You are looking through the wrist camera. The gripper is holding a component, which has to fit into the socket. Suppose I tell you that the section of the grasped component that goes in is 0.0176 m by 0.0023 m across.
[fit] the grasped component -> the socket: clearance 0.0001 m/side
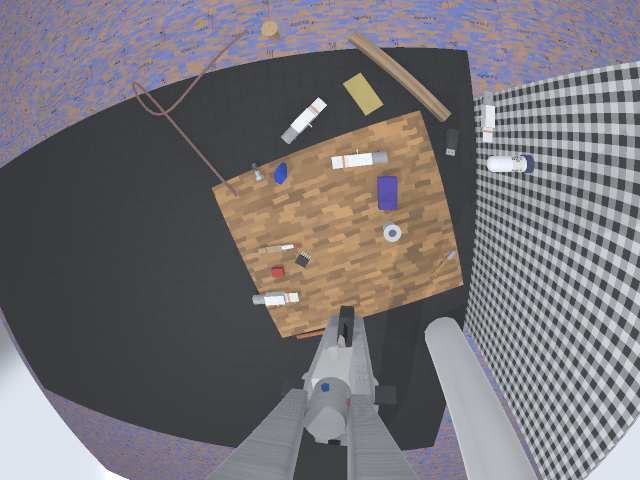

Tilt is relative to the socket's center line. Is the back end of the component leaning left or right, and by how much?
Left, 3°

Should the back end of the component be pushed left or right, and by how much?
Right, 3°

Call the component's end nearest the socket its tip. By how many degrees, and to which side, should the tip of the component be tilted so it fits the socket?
3° to the left

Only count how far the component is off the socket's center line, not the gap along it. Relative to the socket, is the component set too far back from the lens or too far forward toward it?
Too far back from the lens, 5.6 mm.

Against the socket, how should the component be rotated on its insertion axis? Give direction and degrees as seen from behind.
Clockwise 12°
